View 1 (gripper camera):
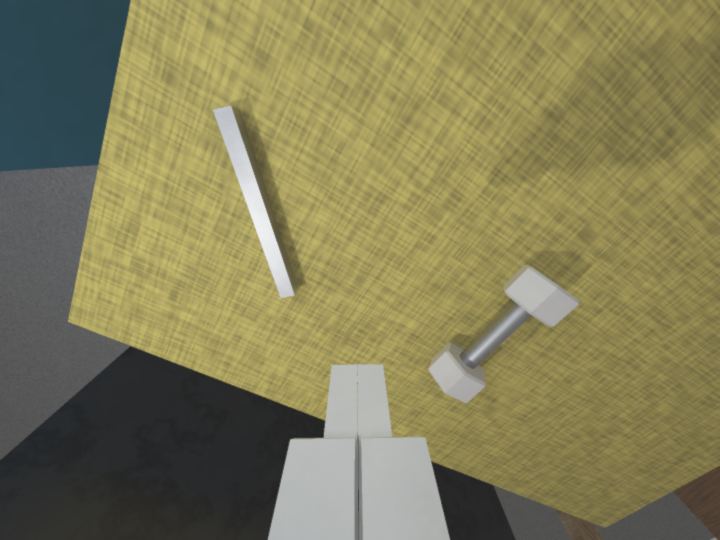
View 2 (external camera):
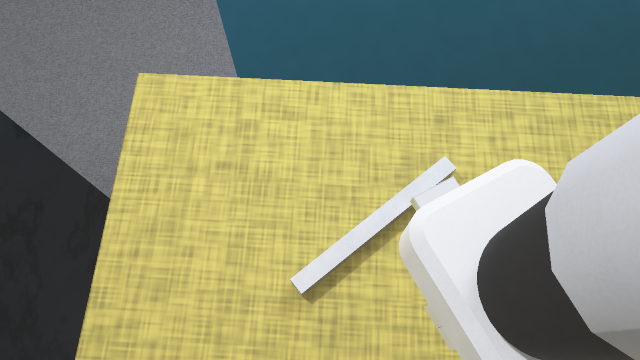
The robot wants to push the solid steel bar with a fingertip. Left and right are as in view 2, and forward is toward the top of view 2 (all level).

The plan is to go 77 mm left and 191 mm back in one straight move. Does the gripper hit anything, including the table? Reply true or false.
false
